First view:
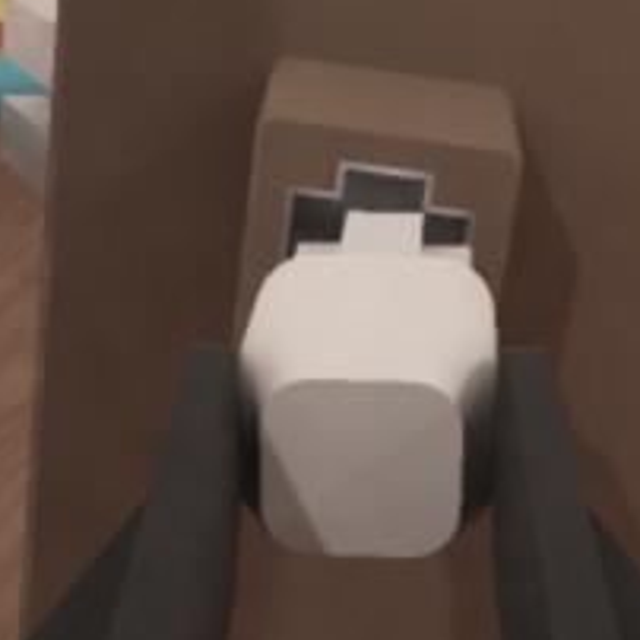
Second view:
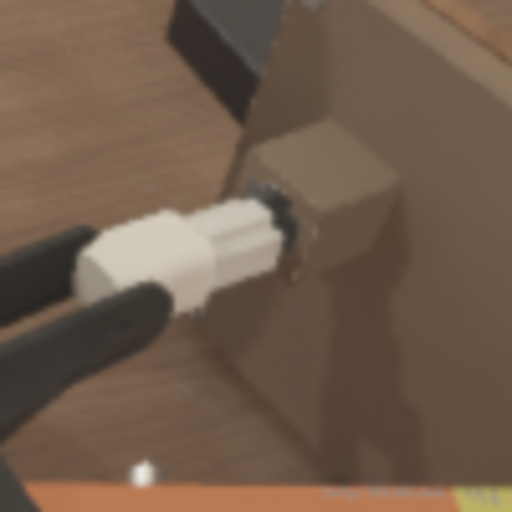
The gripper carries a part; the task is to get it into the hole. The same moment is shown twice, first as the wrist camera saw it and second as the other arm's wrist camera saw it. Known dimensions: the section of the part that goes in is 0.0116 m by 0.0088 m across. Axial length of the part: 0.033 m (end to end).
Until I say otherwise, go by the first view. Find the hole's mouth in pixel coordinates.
x=374, y=255
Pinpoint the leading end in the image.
x=383, y=292
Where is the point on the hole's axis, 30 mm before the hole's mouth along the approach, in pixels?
x=366, y=420
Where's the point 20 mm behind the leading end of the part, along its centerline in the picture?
x=371, y=387
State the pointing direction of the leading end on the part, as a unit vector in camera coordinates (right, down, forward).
[0.04, -0.43, 0.90]
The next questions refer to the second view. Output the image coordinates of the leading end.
x=256, y=233
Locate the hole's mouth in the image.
x=269, y=217
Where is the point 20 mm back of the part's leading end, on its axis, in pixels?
x=161, y=265
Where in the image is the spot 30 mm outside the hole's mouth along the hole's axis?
x=127, y=275
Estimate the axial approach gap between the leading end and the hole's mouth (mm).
3.2
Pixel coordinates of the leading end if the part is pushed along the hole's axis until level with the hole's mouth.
x=271, y=227
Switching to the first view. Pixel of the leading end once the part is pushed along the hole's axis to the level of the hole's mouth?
x=384, y=277
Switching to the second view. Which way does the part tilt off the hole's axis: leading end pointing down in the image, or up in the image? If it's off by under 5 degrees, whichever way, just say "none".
none
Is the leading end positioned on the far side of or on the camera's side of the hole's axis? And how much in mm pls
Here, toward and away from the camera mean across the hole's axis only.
0.7 mm to the far side
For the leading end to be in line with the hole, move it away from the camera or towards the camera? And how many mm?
0.7 mm towards
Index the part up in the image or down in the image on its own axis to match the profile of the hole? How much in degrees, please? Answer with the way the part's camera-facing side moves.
7 degrees down
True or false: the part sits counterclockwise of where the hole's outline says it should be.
True.
